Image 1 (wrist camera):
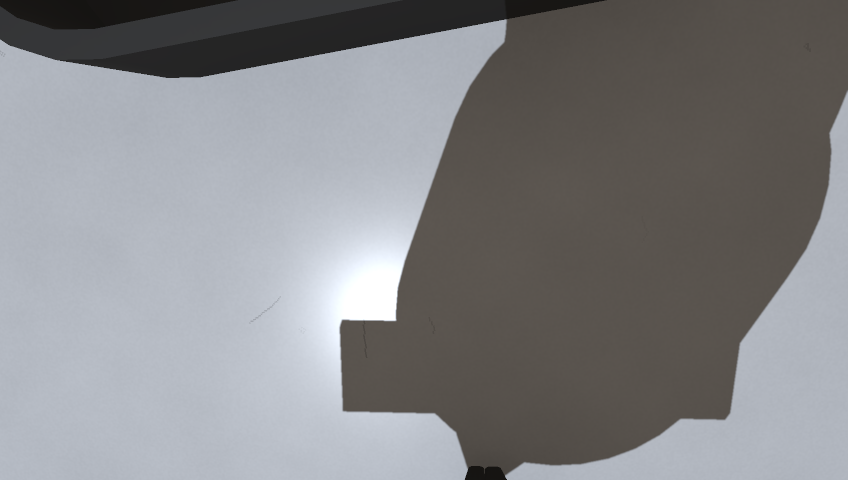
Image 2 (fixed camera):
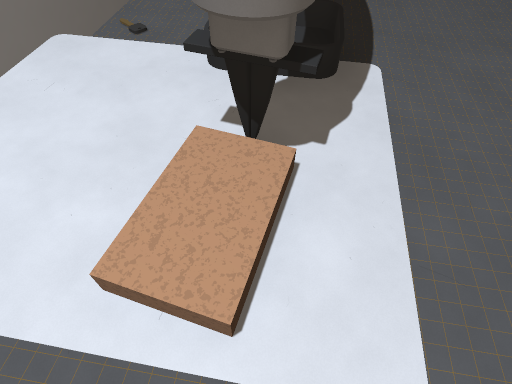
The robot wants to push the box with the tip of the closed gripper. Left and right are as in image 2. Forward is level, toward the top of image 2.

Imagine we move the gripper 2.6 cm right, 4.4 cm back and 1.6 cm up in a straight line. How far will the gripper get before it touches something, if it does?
About 2.4 cm
